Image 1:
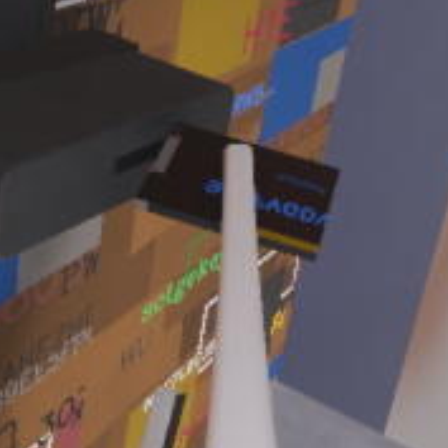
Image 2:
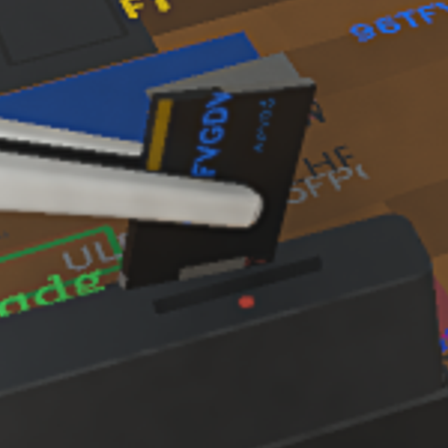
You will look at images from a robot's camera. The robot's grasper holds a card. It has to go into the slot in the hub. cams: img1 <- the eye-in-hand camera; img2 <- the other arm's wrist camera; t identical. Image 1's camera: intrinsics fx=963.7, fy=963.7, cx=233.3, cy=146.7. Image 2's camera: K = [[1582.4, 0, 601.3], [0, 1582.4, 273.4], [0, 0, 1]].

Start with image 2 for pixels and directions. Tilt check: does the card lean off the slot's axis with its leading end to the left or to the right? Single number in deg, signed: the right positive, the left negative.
-19

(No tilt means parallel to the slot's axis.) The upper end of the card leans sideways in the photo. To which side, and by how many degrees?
Right, 19°

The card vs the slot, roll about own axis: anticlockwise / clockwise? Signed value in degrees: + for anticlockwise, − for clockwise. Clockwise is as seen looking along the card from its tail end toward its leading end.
15

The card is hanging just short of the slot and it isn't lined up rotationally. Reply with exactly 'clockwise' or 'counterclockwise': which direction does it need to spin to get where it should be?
clockwise
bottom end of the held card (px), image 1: [156, 162]
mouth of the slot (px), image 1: [155, 150]
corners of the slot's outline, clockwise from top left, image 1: [115, 158], [193, 126], [190, 142], [113, 176]
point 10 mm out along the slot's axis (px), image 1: [200, 168]
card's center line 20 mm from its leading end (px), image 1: [263, 193]
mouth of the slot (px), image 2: [239, 284]
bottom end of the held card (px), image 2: [197, 272]
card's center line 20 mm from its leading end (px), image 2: [221, 160]
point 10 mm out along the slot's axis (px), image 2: [228, 232]
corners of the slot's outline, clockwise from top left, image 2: [151, 301], [318, 255], [325, 268], [156, 315]
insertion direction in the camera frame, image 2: [0.01, 0.76, 0.65]
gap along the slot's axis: 4 mm
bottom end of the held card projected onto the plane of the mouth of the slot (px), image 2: [202, 292]
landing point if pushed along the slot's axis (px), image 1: [138, 154]

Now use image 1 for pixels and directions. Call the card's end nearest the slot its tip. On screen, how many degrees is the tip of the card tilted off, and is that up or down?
6°, down

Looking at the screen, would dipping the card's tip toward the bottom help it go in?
No
